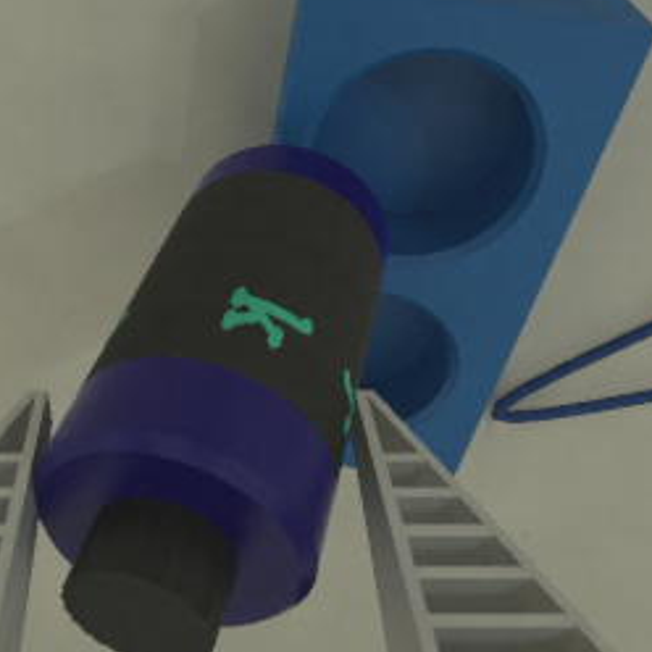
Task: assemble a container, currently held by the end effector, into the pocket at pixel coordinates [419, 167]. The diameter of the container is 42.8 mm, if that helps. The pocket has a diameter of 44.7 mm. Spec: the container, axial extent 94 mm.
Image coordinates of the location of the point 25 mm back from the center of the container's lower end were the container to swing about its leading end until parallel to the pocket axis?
(284, 301)
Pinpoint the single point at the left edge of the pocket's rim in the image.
(309, 181)
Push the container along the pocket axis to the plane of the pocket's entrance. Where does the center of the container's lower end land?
(287, 220)
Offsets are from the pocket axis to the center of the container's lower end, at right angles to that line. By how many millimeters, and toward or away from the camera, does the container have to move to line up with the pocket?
8.8 mm toward the camera.
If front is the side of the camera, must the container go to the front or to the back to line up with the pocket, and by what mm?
To the front, 8.8 mm.
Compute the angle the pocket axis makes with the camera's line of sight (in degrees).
28 deg
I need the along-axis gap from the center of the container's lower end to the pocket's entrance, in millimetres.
5.0 mm
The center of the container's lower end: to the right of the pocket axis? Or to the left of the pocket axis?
left
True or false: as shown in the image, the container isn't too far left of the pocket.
False
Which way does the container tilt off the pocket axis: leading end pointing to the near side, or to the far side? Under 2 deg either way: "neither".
neither
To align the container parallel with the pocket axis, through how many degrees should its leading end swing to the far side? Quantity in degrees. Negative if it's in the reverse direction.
1
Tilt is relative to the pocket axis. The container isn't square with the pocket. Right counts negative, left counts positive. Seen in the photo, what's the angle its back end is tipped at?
11°
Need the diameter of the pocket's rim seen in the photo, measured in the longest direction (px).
232 px
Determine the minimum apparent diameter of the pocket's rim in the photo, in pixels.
196 px
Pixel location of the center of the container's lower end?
(286, 232)
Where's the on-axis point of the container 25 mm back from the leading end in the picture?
(259, 304)
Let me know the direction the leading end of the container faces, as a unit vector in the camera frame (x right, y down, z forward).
[0.30, -0.63, 0.71]
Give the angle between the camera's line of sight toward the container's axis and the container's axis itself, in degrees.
35 deg
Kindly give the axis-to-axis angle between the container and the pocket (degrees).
11 deg
